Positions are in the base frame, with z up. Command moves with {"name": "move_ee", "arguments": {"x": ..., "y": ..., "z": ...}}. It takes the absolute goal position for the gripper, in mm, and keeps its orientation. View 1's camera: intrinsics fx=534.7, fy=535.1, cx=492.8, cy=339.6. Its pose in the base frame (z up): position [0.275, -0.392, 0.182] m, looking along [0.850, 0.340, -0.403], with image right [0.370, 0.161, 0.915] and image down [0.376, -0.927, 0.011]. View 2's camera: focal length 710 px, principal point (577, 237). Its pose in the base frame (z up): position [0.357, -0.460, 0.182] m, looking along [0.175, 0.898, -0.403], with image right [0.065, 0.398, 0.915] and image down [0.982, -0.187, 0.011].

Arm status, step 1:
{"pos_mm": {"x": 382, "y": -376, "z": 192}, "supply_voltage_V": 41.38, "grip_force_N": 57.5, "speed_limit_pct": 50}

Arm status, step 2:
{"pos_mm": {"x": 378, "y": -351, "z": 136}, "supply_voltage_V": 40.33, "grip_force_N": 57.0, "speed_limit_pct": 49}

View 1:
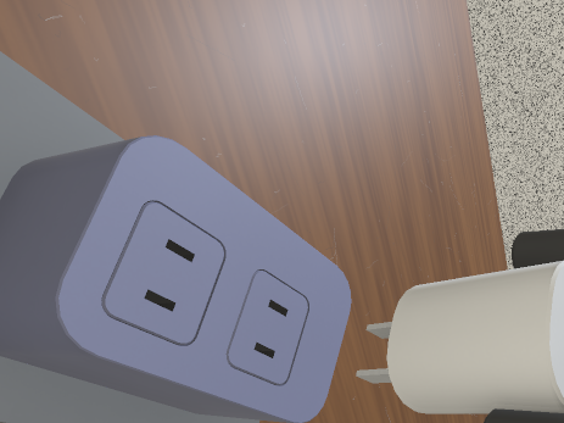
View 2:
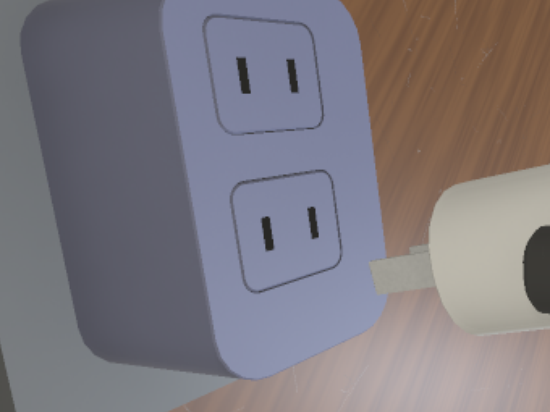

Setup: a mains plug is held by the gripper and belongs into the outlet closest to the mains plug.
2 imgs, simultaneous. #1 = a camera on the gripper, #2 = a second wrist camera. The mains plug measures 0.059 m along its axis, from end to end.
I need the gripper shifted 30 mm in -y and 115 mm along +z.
{"name": "move_ee", "arguments": {"x": 378, "y": -381, "z": 251}}
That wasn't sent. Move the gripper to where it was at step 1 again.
{"name": "move_ee", "arguments": {"x": 382, "y": -376, "z": 192}}
